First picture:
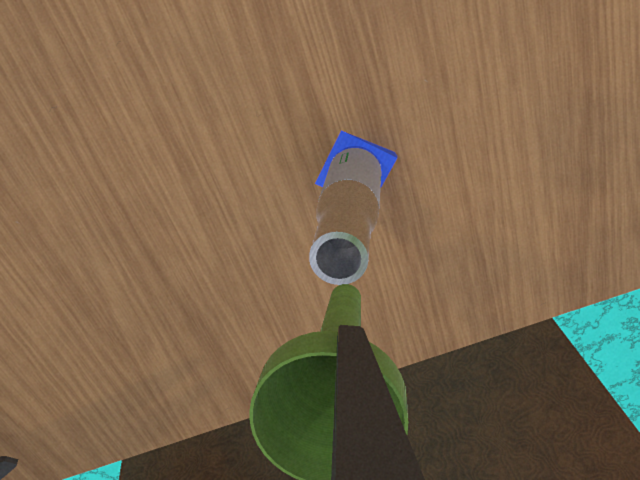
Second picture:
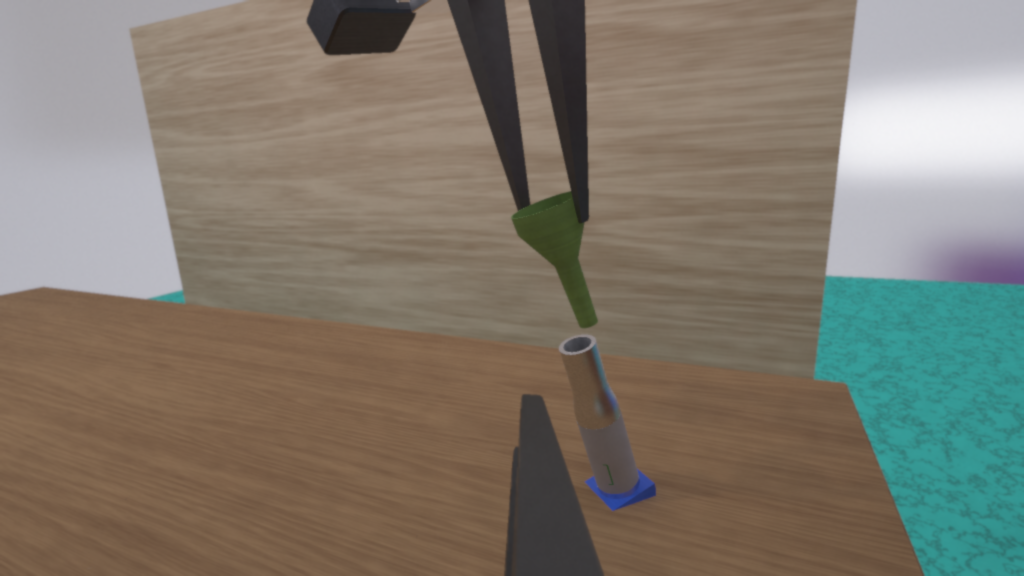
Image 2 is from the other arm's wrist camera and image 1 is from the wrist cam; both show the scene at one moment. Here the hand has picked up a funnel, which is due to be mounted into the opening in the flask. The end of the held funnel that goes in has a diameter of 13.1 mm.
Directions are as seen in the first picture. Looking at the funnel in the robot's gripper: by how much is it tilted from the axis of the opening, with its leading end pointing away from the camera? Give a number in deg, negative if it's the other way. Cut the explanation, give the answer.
+5

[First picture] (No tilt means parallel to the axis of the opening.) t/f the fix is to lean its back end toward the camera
false

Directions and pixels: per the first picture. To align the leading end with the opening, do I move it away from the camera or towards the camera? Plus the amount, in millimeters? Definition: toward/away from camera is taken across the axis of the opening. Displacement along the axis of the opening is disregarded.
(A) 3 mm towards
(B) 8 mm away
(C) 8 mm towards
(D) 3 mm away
C
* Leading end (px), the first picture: [345, 297]
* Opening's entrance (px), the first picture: [338, 258]
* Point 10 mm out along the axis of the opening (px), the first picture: [336, 271]
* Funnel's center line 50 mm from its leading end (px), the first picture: [334, 377]
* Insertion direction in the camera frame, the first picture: [0.11, -0.41, 0.90]
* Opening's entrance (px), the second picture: [577, 344]
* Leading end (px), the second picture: [588, 323]
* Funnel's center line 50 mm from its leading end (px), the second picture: [557, 238]
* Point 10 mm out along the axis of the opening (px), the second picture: [572, 328]
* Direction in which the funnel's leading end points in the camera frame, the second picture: [0.36, 0.89, 0.27]
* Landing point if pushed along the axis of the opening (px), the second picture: [594, 342]
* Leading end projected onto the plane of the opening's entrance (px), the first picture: [348, 281]
